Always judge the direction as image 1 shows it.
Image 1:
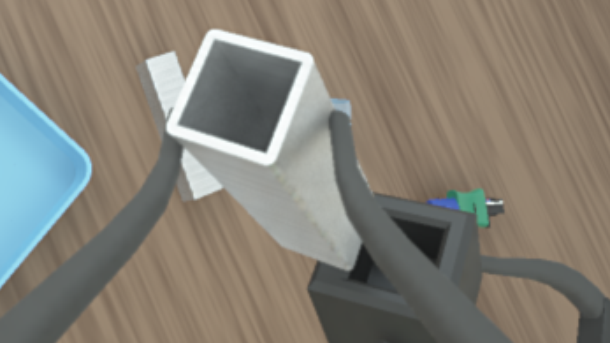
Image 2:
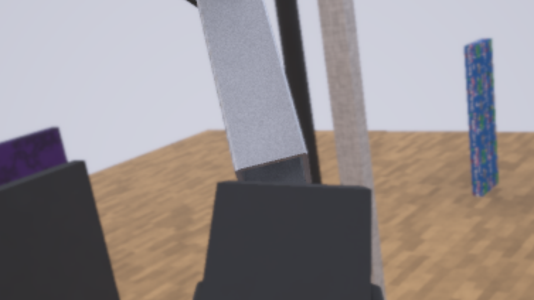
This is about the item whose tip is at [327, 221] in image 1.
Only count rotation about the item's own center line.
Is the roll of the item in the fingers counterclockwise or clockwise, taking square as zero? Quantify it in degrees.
Clockwise, 20°
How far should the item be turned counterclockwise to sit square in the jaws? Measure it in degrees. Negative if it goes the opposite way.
20
